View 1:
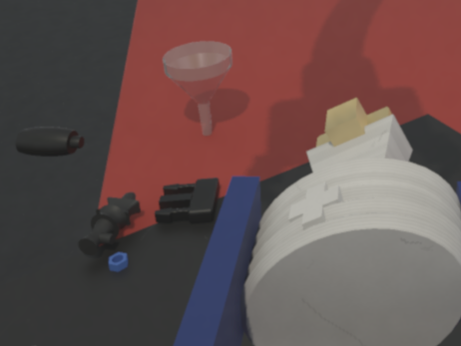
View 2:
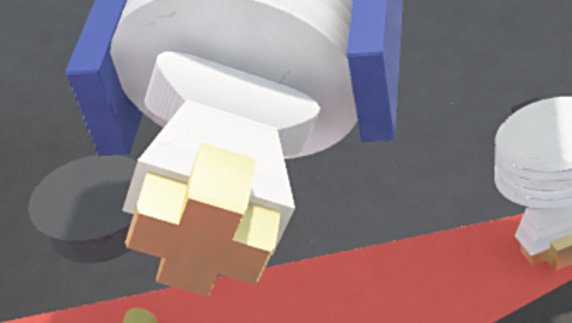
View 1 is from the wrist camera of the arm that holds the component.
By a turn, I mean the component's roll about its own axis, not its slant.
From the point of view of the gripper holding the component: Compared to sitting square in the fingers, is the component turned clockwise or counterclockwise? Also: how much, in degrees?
Counterclockwise, 28 degrees
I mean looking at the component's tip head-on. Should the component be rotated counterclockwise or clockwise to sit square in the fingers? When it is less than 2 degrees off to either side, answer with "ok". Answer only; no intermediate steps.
Counterclockwise
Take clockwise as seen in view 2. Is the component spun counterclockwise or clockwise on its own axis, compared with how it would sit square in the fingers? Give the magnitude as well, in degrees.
Clockwise, 28 degrees
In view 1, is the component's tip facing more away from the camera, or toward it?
Away
